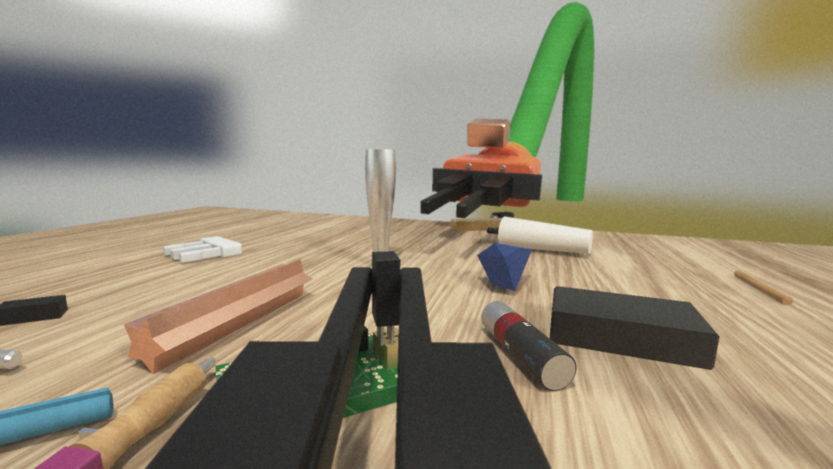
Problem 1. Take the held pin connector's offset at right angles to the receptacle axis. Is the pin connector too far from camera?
No
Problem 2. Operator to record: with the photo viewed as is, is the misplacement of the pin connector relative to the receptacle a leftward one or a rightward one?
Leftward
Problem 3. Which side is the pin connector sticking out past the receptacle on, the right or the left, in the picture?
left
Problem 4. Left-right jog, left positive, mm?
-2.3 mm
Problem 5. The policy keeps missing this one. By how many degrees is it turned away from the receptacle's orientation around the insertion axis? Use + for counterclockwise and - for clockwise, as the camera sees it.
-15°
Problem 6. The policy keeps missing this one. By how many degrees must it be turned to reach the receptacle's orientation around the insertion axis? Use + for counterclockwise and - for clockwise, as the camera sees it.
15°
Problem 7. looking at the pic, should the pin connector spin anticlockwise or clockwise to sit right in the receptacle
anticlockwise
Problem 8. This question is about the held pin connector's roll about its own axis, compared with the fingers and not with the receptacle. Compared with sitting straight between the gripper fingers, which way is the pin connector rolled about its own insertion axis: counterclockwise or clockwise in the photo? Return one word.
counterclockwise
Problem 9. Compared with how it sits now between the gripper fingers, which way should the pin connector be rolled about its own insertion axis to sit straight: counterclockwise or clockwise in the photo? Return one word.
clockwise
